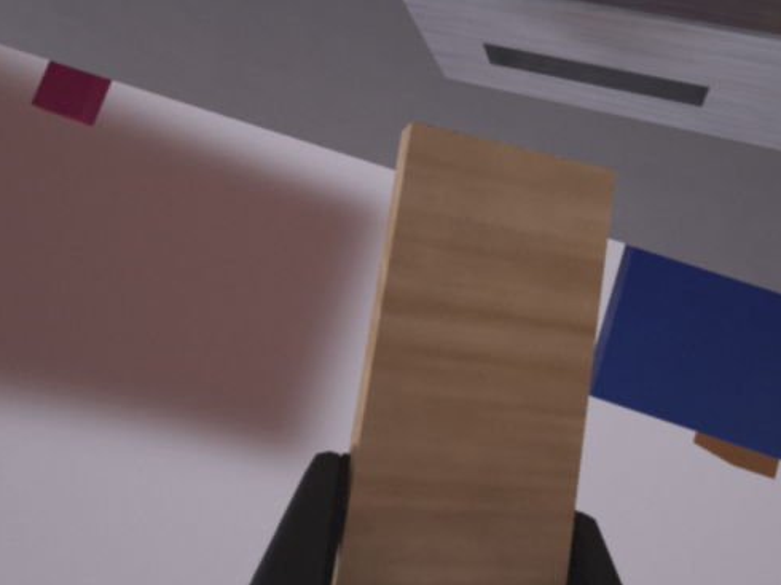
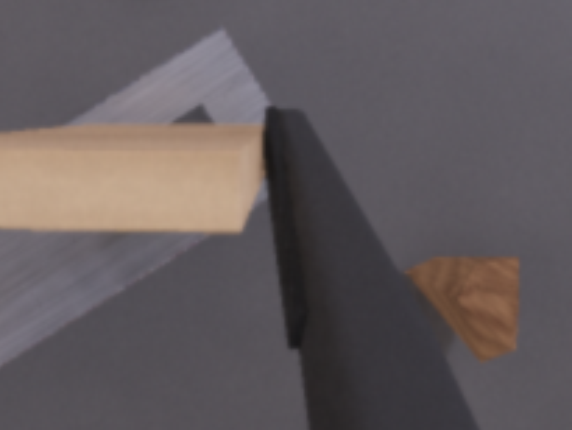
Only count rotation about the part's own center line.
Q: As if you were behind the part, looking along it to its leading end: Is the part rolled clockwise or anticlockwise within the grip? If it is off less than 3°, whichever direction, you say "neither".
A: neither
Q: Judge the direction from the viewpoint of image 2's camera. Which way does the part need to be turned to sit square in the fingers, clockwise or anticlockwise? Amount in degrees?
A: 0°
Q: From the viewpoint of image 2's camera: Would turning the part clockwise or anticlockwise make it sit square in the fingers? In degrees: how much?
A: 0°
